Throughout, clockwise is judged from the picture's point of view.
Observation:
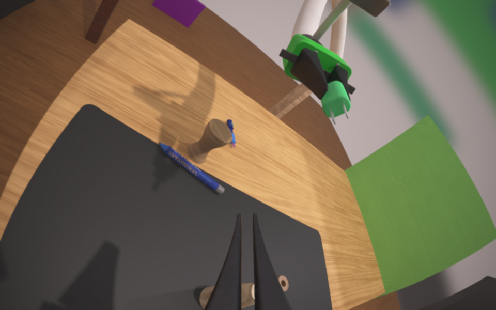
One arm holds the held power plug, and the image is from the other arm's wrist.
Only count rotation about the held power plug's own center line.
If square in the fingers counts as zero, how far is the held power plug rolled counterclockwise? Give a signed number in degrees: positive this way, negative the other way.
-31

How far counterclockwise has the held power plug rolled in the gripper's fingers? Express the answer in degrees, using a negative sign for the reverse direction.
-31
